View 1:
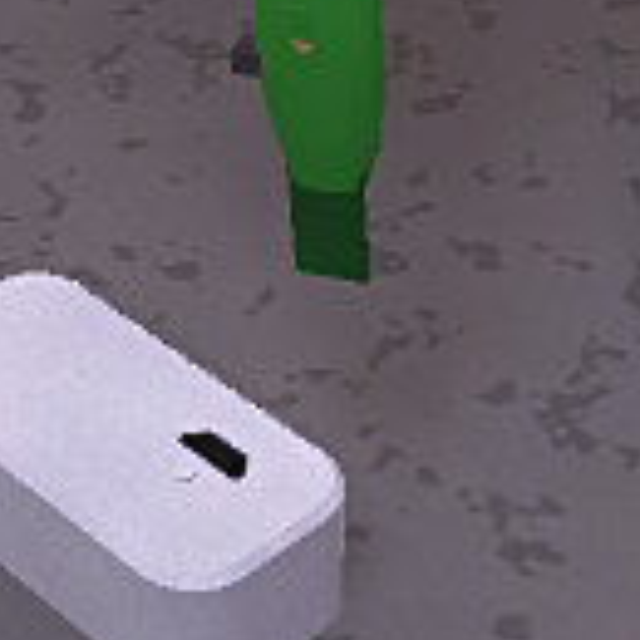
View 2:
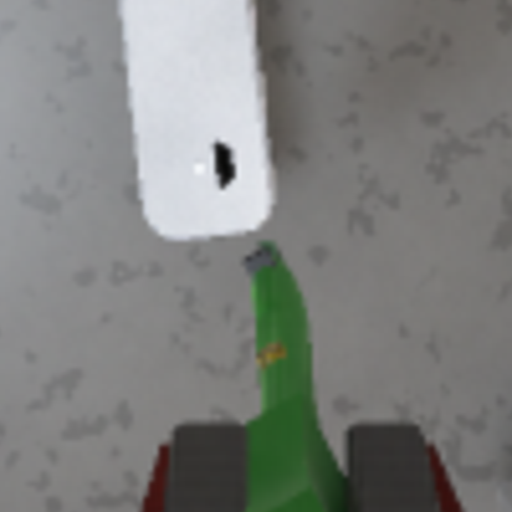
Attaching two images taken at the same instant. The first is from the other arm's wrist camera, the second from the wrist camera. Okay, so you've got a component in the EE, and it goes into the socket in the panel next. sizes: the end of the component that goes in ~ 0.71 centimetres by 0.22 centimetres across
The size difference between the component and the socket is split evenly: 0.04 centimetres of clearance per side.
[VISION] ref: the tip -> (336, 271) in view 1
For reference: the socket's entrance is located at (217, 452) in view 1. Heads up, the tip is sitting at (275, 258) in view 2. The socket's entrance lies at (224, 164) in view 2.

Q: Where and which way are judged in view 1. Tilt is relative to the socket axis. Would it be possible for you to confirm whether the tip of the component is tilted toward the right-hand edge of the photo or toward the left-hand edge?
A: It is tilted toward the right-hand edge.
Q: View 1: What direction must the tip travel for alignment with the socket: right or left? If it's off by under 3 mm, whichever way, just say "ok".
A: Left
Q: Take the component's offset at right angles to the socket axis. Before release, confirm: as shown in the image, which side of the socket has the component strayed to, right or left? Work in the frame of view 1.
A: Right
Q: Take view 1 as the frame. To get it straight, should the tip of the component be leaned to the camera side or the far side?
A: Lean it 6° to the far side.
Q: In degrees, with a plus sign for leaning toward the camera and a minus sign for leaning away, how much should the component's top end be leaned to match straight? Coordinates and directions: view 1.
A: +6°
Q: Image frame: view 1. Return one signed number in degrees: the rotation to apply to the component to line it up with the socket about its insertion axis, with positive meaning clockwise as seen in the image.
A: 21
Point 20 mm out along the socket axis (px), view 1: (214, 287)
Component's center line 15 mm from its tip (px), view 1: (325, 122)
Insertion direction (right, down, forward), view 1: [0.08, 0.78, 0.62]
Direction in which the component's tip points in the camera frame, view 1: [0.14, 0.85, 0.52]
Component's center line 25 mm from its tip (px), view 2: (280, 314)
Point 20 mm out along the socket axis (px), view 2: (221, 211)
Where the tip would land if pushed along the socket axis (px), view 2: (273, 202)
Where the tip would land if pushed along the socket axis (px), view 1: (333, 452)
